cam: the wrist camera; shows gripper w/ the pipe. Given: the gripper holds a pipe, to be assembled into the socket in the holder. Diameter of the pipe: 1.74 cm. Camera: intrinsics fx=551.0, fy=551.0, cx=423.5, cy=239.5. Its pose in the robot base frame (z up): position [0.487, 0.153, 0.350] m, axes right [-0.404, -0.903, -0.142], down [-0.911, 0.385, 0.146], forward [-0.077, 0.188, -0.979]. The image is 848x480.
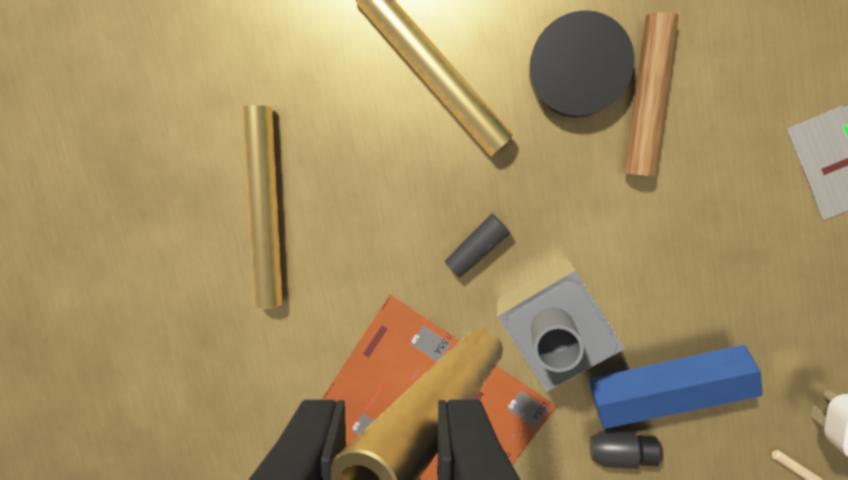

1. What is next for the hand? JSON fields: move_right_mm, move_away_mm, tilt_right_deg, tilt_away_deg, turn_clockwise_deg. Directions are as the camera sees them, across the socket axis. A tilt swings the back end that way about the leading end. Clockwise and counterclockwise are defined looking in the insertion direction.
{"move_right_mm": 33.2, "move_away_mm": 13.2, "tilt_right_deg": 9, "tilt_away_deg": 6, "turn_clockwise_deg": 0}

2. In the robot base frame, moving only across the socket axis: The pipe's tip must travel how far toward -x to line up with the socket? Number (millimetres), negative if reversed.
22.5

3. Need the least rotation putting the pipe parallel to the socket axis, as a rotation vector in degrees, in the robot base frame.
[7, -8, 0]

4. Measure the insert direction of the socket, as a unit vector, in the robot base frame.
[0.00, 0.00, -1.00]

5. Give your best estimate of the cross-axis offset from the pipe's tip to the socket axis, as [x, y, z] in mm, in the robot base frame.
[-22.5, -27.8, 0.0]

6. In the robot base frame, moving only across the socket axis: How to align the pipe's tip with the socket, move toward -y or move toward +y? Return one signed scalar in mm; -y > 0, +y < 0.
27.8

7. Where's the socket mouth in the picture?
(558,348)

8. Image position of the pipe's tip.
(482,348)

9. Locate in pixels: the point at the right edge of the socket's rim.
(579,347)

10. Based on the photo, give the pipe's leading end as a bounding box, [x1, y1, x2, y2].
[462, 328, 502, 368]

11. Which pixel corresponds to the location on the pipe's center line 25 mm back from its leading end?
(468,364)

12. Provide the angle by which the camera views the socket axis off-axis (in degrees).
20

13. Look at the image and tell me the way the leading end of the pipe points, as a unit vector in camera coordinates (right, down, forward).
[0.31, -0.06, 0.95]

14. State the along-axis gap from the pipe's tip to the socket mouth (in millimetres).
30.7

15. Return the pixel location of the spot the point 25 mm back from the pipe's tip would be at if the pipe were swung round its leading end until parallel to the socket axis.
(479,371)

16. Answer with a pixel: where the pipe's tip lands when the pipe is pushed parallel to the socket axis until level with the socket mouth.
(484,326)
